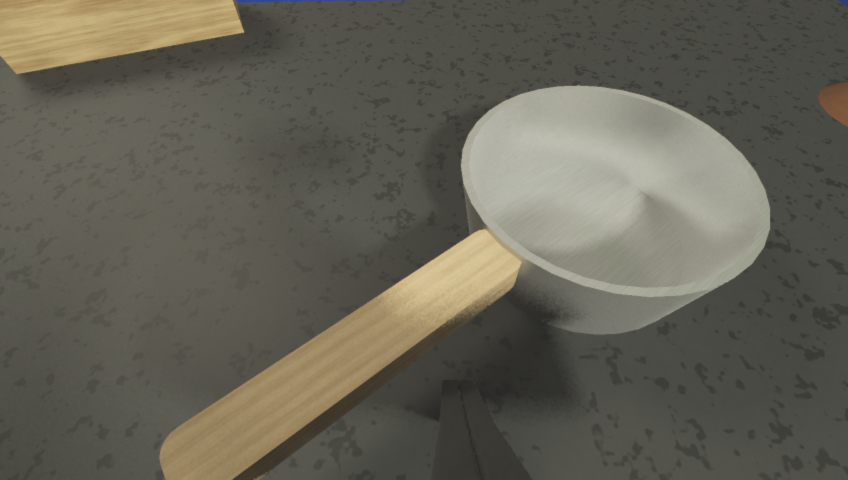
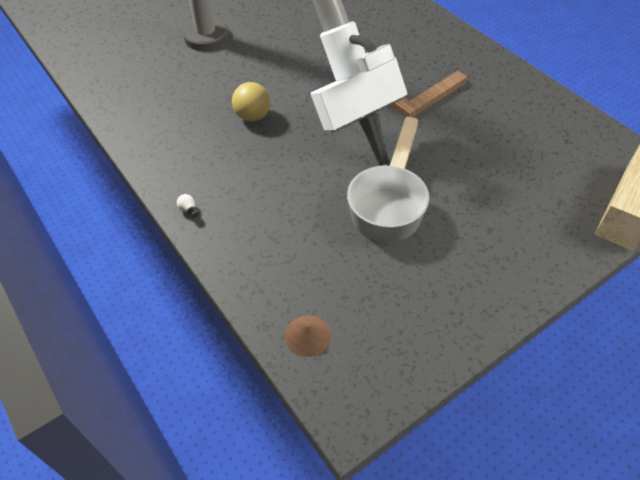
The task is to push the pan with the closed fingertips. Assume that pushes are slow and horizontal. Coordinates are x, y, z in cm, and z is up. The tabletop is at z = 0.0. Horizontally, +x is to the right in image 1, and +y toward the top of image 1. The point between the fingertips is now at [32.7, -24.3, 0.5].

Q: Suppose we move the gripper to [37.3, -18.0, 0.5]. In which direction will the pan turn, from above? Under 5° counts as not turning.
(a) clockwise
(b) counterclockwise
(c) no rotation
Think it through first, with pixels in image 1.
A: The push goes from [457, 401] to [548, 263].
In image 1, it goes mostly up.
The center of mass is at [571, 223]. Projected to the push's height, it's at [564, 239].
The push's line passes through the center of mass.
Pushing up, through the center of mass, slides it with almost no turn.
Answer: c
